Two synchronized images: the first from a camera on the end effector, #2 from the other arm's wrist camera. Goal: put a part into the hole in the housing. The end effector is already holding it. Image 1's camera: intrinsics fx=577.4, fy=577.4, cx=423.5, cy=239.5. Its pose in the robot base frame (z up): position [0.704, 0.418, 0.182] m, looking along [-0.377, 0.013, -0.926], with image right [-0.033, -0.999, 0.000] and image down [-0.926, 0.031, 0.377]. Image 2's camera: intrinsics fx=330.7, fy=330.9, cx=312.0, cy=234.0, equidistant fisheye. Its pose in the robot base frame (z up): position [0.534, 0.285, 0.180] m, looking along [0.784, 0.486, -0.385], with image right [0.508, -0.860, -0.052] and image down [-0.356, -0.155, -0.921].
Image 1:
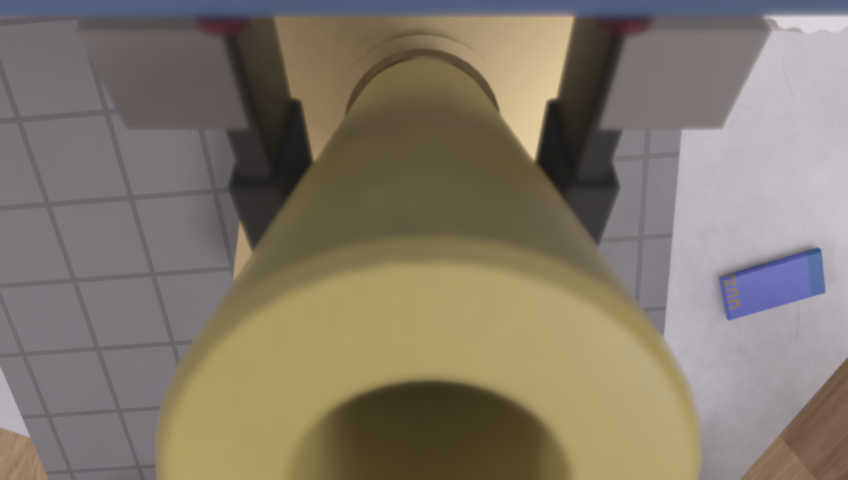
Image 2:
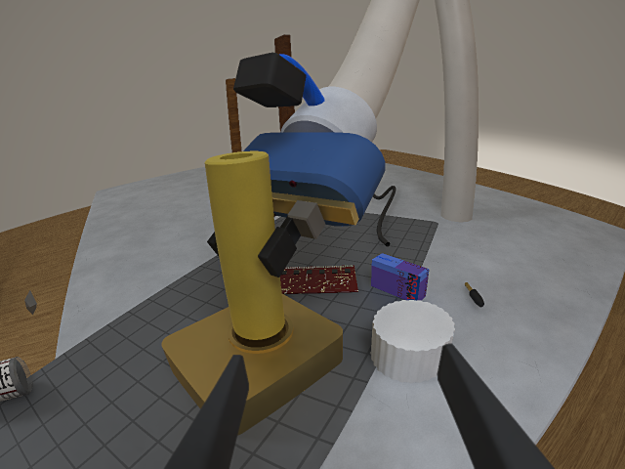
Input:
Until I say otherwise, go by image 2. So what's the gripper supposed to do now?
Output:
It's lined up and straight, so slide it straight in.
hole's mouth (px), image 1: (422, 131)
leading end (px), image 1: (422, 135)
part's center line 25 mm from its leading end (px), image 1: (423, 159)
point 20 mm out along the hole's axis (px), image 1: (422, 148)
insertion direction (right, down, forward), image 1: [0.00, -0.38, 0.93]
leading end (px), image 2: (258, 322)
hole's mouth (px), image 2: (260, 328)
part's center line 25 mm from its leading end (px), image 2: (254, 294)
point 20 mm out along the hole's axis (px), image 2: (256, 306)
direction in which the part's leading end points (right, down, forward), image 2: [0.05, 0.92, 0.39]
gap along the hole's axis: 5.2 mm
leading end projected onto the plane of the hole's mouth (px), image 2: (259, 328)
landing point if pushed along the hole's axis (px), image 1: (422, 131)
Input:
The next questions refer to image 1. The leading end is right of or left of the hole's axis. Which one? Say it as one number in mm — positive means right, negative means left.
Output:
0.0
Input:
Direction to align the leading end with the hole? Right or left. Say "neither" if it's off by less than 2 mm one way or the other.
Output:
neither
